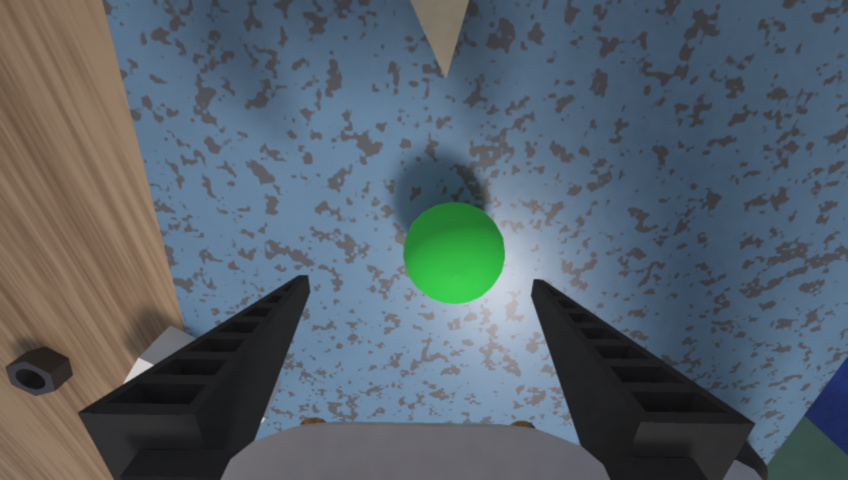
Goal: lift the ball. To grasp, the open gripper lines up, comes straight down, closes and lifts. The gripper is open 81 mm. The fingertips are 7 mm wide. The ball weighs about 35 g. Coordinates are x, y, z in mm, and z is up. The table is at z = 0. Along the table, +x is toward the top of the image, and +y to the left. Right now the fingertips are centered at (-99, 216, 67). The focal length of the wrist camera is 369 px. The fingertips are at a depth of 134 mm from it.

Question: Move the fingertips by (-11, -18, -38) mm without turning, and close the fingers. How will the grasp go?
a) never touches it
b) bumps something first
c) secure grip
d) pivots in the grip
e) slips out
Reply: c

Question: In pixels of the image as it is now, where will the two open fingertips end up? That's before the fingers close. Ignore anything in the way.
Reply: (373, 259) and (545, 262)

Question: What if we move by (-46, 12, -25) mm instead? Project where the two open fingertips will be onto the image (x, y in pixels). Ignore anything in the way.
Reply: (311, 338) and (480, 341)

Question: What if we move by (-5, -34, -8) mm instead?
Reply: (404, 285) and (612, 288)

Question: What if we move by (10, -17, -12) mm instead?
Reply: (359, 243) and (571, 247)

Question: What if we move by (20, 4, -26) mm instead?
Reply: (311, 206) and (512, 210)

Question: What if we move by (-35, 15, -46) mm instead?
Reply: (313, 293) and (470, 296)

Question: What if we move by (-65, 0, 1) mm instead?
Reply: (328, 412) and (514, 415)

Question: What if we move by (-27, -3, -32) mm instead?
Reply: (343, 294) and (514, 297)

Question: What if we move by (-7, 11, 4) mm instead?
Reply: (279, 307) and (503, 311)
